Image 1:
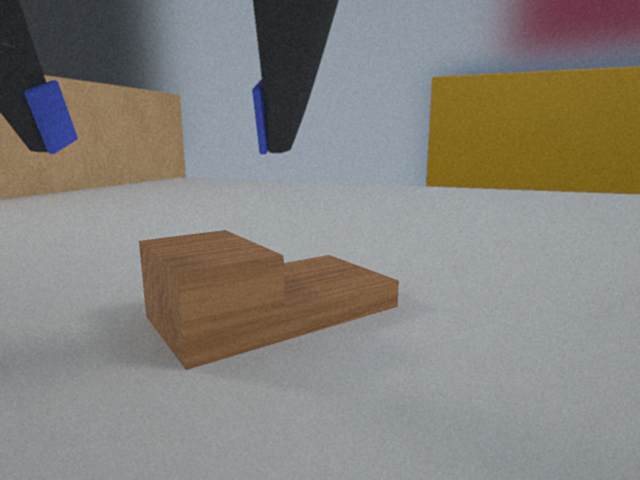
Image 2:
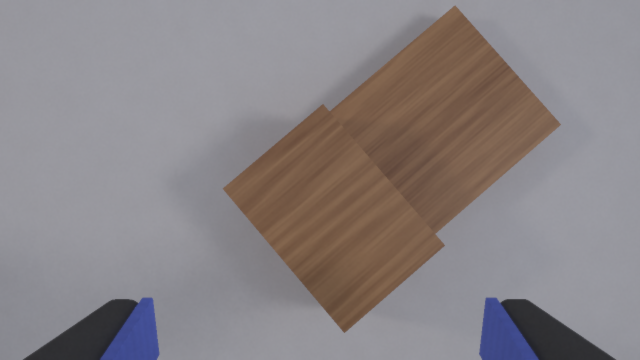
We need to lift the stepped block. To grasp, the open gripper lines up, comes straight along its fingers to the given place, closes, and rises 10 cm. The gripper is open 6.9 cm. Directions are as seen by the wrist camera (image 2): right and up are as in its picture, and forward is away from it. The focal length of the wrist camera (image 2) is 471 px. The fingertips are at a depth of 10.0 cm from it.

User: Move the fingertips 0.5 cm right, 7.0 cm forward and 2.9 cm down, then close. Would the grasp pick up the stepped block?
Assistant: No

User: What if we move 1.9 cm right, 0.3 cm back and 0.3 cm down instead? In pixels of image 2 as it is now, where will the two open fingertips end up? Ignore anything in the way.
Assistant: (242, 345) and (577, 344)

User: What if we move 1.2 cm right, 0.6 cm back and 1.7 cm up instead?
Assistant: (207, 251) and (554, 250)

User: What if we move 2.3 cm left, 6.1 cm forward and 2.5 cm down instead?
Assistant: (152, 342) and (354, 342)
